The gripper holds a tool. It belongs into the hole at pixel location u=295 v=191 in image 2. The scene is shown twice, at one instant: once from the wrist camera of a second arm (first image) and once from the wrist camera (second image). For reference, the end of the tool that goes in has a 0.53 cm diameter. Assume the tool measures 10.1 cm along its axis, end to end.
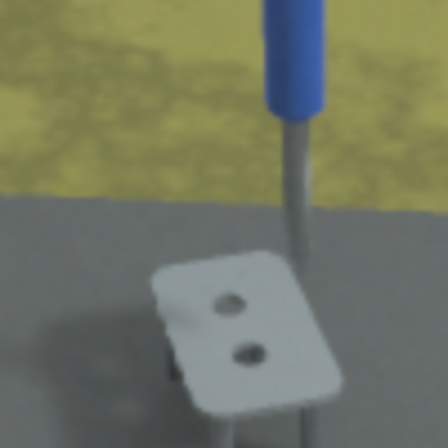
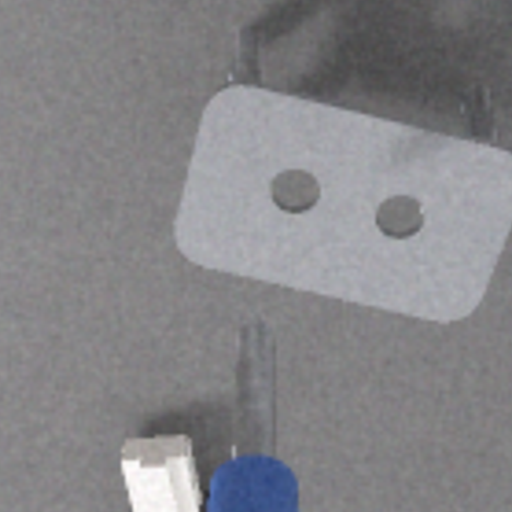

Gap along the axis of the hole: 0.0186 m
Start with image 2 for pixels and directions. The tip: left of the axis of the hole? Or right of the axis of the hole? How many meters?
0.0046 m left
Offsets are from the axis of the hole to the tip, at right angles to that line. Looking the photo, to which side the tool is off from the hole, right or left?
Left
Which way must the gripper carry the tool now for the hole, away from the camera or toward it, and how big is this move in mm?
Toward the camera, 8.4 mm.
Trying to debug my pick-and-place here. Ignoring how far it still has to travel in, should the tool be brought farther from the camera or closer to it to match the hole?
Closer
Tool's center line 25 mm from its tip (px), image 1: (296, 175)
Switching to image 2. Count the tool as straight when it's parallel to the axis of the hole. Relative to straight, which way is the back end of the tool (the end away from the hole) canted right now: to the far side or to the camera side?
Camera side
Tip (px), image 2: (256, 309)
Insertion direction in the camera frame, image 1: [0.04, 0.80, 0.60]
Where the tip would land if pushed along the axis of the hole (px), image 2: (260, 239)
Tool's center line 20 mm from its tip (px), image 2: (255, 391)
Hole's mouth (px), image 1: (249, 354)
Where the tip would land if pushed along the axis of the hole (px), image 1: (297, 355)
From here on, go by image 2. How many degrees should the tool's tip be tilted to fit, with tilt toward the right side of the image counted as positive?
2°
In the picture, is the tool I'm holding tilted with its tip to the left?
Yes
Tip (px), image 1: (299, 282)
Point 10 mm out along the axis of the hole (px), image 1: (249, 315)
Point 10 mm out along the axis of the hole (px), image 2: (293, 226)
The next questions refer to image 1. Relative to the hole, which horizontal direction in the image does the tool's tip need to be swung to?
Left
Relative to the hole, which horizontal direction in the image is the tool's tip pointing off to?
Right
